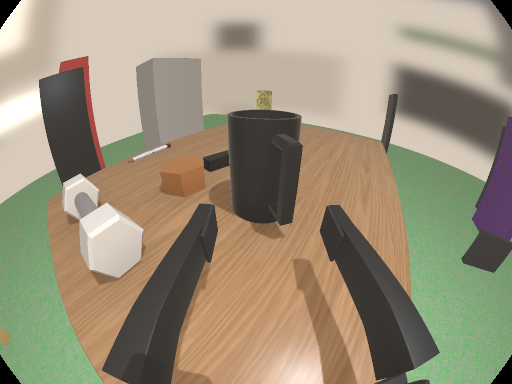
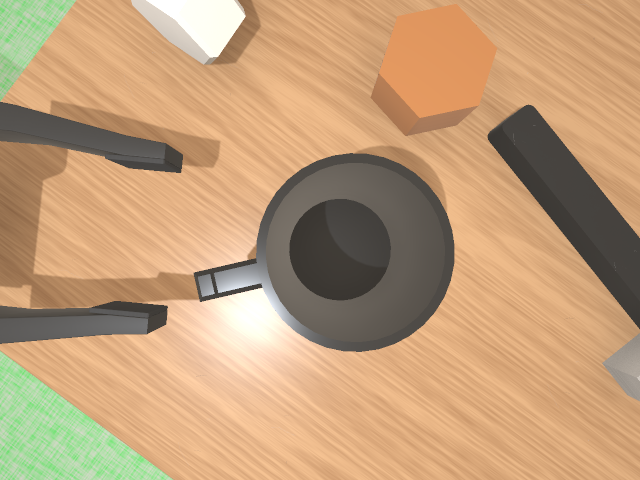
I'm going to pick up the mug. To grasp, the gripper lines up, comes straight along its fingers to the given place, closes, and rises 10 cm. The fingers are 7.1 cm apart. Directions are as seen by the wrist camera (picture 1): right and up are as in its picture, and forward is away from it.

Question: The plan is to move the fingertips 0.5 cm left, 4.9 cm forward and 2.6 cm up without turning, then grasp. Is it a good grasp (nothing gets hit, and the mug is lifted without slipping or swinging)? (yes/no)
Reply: yes
